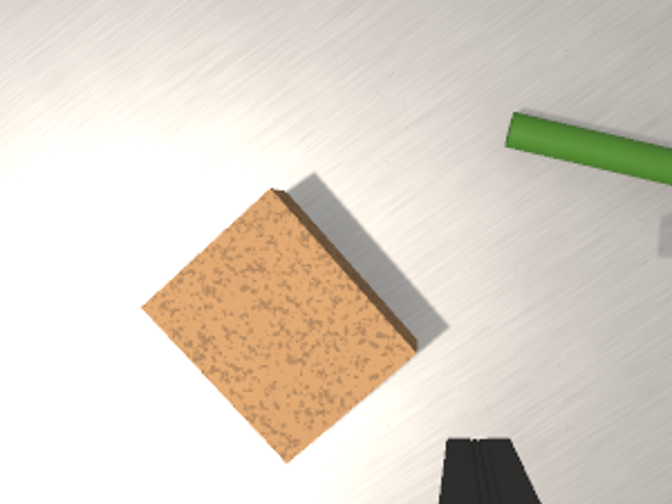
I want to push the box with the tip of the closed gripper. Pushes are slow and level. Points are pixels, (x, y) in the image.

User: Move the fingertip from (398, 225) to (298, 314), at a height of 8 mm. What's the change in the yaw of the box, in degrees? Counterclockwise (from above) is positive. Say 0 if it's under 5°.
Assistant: 0
